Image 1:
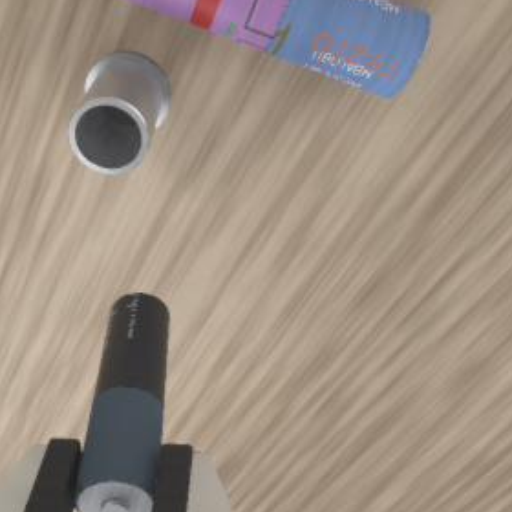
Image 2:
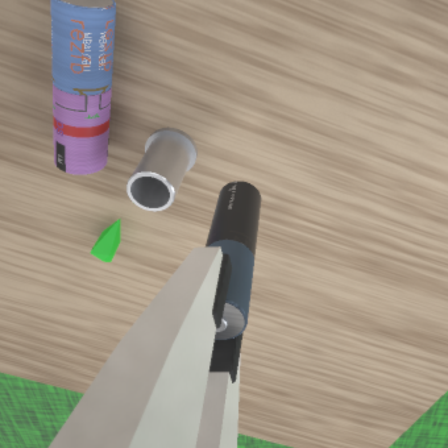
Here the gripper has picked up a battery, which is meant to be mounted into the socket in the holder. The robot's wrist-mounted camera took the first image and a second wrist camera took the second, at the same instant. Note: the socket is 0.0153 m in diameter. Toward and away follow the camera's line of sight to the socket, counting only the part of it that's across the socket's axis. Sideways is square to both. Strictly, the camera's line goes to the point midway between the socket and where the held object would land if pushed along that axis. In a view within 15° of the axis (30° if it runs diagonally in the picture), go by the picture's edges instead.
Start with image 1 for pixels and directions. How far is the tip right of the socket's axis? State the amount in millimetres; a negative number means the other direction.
18.7
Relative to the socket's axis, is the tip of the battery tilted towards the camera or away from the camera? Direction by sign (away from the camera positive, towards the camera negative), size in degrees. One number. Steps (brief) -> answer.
Tip at (140, 315)
50 mm back along its center line: (115, 505)
If it were straight, that would be at (102, 500)
The difference has a component of 2.2 px away from the camera
At about 3.67 px/mm, that's 2.2 / 3.67 = 0.6 mm
Its back end leans asin(0.6 / 50) = 1° that way, so its tip points towards the camera
So: -1
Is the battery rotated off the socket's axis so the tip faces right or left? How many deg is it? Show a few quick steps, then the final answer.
Tip at (140, 315)
50 mm back along its center line: (115, 505)
If it were straight, that would be at (102, 500)
The difference has a component of 14.5 px right
At about 5.9 px/mm, that's 14.5 / 5.9 = 2.5 mm
Its back end leans asin(2.5 / 50) = 3° that way, so its tip points left
So: 3° left
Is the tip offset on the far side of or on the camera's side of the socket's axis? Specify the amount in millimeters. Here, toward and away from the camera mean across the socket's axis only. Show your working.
Image 1: tip at (140, 315), socket at (108, 137)
Image 2: tip at (240, 198), socket at (150, 192)
Let g be the gap along the axis, d the offset away from image 1's camera, and s the offset to the right in image 1
s ≈ 18.7 mm
In image 1 it looks 34.4 mm out along the axis: 0.41 g + 0.9 d - 0.15 s = 34.4
In image 2 it looks -10.6 mm out along the axis: 0.66 g - 0.22 d - 0.72 s = -10.6
Solving: g = 15.7 mm, d = 34.2 mm
So: 34.2 mm to the far side
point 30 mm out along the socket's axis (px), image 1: (80, 199)
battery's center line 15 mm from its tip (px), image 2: (234, 226)
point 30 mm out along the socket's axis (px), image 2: (121, 248)
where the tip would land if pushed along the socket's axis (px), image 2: (245, 171)
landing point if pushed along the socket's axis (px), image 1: (148, 277)
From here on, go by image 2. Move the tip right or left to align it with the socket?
left
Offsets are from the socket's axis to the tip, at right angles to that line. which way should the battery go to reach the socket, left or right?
left
